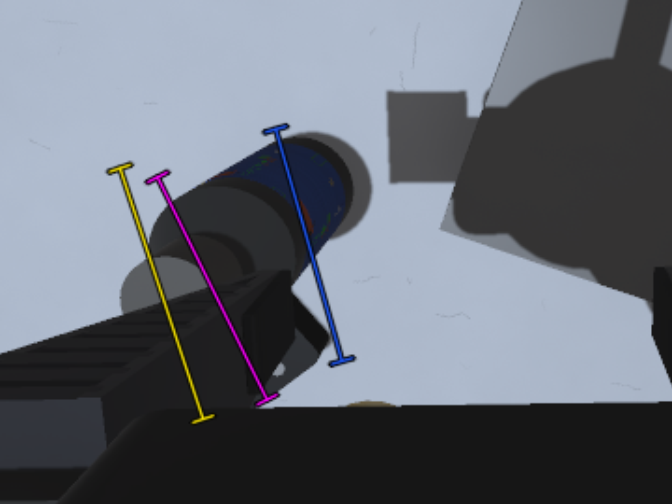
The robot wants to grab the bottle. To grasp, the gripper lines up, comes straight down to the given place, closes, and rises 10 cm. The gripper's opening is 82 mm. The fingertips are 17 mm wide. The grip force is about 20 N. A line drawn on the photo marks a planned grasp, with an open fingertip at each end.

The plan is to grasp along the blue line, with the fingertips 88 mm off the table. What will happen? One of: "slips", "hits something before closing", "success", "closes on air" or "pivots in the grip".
closes on air
